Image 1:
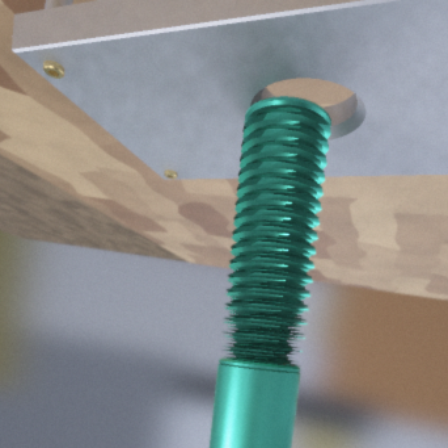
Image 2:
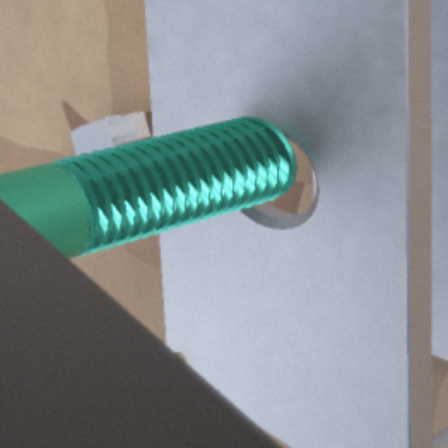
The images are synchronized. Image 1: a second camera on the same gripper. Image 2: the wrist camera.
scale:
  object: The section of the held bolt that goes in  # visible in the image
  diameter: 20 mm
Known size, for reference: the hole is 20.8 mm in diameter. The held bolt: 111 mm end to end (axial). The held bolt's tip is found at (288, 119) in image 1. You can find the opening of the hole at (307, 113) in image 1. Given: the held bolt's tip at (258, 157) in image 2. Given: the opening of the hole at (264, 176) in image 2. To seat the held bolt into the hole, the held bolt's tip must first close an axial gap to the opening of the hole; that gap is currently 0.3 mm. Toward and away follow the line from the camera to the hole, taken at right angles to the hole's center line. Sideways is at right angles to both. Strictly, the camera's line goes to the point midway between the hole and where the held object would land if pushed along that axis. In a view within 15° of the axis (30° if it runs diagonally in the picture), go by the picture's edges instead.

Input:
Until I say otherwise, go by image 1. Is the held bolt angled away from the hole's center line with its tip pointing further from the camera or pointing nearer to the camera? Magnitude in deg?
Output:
Nearer, 1 deg
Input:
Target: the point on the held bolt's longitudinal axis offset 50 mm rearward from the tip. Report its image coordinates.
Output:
(262, 344)
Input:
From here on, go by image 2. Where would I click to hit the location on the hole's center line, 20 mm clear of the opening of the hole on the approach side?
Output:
(199, 195)
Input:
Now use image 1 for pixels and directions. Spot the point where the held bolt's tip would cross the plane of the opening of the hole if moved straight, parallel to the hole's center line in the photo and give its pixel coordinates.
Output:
(288, 117)
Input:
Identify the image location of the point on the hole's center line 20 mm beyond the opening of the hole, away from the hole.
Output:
(295, 208)
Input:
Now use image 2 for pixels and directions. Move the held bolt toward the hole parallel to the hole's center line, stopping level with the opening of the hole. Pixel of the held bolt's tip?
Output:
(259, 156)
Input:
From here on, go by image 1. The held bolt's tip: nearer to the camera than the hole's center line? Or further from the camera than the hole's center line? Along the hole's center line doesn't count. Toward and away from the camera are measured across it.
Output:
Further
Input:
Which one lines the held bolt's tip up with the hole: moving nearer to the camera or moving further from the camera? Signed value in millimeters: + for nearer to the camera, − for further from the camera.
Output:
2.2
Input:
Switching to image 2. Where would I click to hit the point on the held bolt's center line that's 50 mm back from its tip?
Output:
(79, 203)
